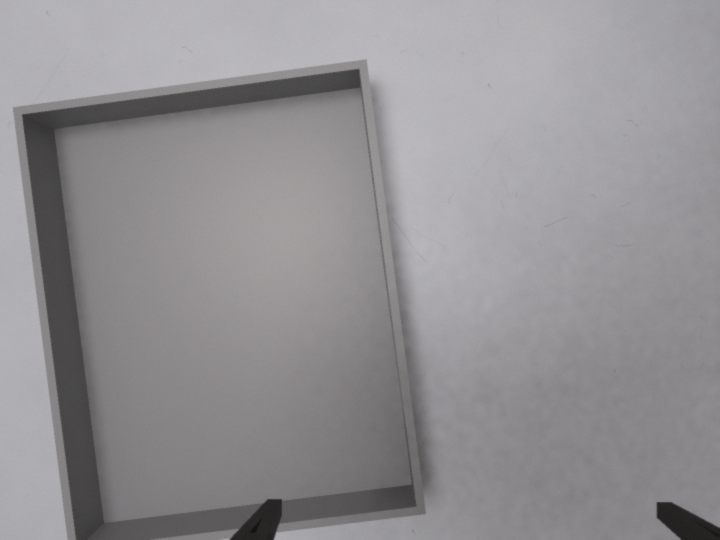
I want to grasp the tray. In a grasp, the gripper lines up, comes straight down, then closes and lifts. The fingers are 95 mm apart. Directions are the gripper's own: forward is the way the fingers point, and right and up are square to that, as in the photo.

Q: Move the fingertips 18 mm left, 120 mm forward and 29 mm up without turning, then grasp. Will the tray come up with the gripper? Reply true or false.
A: true

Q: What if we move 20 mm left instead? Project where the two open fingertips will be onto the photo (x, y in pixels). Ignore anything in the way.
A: (202, 507) and (575, 510)

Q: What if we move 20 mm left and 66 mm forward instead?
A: (259, 425) and (504, 427)
